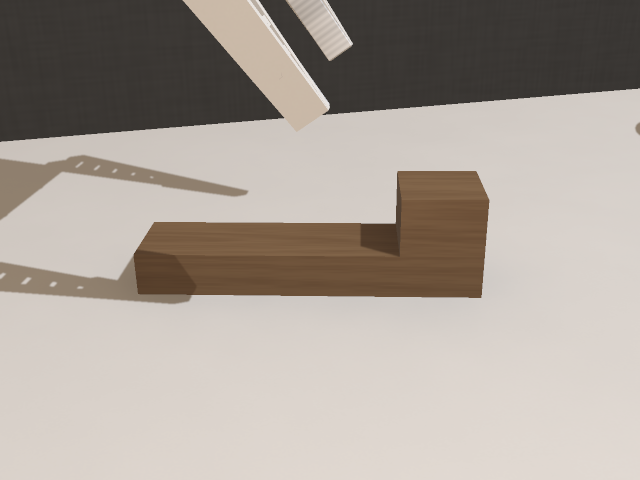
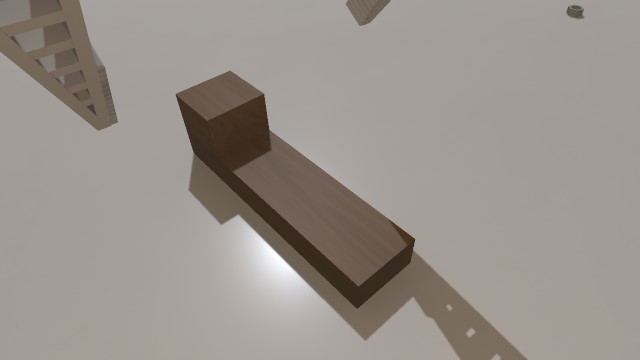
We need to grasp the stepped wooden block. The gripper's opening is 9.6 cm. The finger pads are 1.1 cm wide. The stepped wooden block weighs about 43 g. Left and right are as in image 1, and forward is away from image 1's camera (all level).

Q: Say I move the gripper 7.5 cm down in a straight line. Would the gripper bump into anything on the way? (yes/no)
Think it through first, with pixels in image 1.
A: Path of the gripper's tip: (329, 79) to (331, 282)
Height above the table: 7.1 cm to -0.4 cm
After 7.0 cm, a finger hits the table at (302, 348).
Answer: yes
